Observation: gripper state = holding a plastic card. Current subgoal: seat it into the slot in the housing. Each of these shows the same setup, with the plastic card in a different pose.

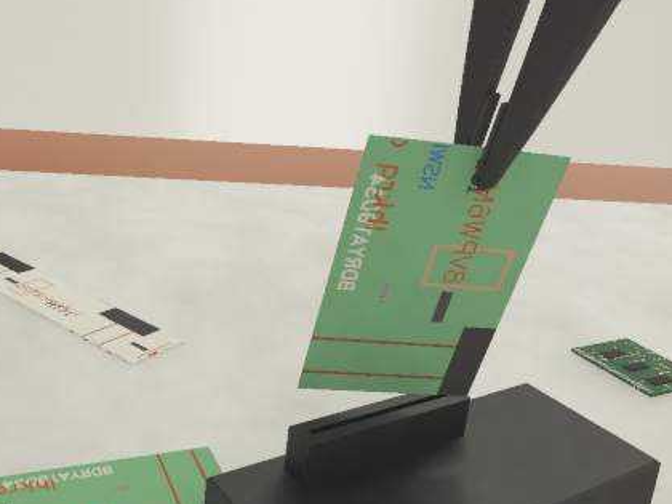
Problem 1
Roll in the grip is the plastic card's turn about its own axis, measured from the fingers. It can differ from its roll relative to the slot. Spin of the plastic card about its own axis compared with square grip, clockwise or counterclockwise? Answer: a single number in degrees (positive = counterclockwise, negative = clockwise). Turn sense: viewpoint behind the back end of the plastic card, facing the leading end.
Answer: -30
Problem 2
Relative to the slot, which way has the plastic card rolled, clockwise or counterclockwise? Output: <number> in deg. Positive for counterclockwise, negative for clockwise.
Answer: -23
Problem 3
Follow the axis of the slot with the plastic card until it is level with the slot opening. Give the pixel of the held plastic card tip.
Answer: (381, 406)
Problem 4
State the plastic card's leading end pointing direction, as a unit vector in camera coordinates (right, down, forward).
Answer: [-0.18, 0.84, 0.51]

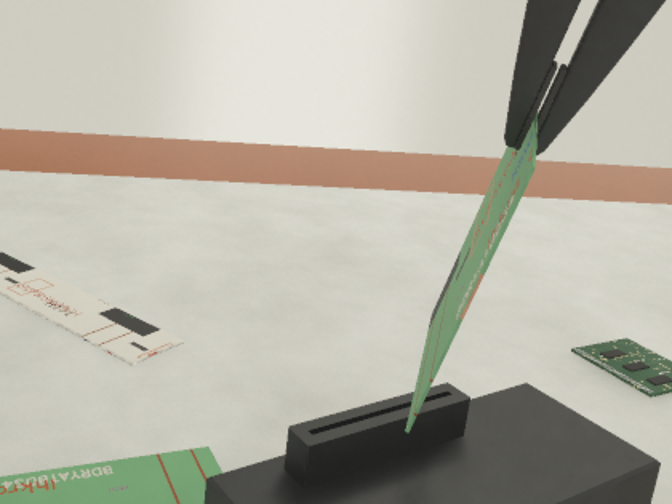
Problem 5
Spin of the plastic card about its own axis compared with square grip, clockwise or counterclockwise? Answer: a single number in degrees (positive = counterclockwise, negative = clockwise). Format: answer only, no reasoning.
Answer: 0
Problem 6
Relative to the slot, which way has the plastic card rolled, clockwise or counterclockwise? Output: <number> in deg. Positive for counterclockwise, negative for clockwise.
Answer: 42
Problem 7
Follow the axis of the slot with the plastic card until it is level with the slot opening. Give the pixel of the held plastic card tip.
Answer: (414, 411)
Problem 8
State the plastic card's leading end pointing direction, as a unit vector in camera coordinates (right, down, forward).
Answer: [-0.22, 0.82, 0.52]

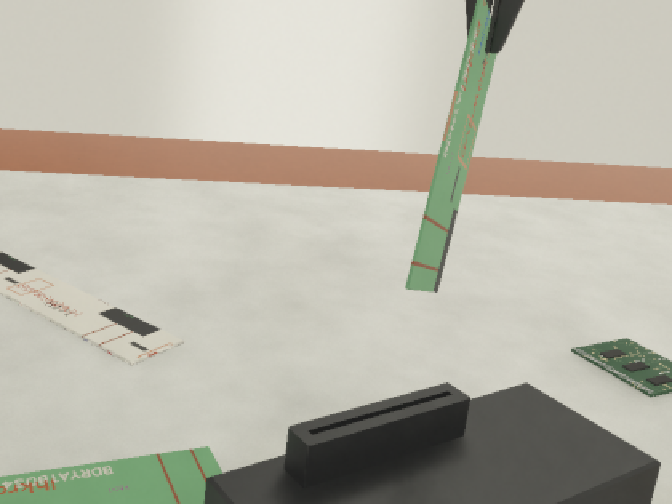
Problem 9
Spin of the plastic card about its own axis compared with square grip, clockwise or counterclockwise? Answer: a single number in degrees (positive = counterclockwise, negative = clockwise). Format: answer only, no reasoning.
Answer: 0
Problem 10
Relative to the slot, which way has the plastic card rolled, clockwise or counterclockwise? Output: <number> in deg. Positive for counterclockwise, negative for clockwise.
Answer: 33
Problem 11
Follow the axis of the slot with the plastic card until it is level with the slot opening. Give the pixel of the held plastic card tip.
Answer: (406, 395)
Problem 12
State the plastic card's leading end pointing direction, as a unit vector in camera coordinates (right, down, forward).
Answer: [-0.25, 0.97, -0.06]

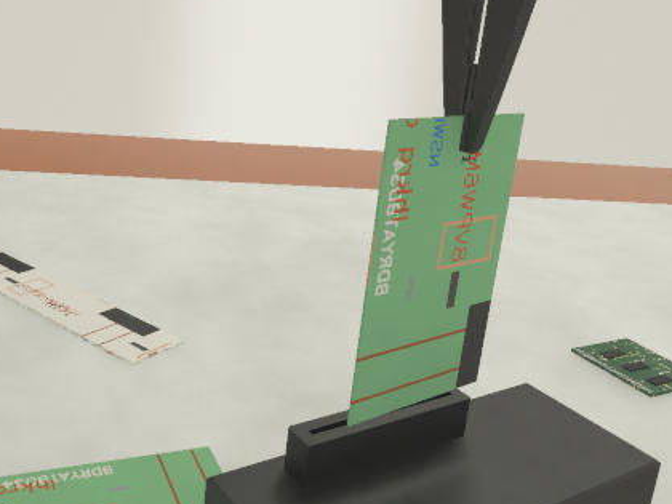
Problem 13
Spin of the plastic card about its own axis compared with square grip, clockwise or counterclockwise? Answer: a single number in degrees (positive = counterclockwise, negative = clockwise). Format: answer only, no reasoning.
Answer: 0
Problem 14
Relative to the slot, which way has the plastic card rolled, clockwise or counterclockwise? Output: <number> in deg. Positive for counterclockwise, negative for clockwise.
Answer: 4
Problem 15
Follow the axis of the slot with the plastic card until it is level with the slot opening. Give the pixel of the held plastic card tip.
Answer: (413, 420)
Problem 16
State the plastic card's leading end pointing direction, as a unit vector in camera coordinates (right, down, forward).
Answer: [-0.09, 0.96, 0.26]
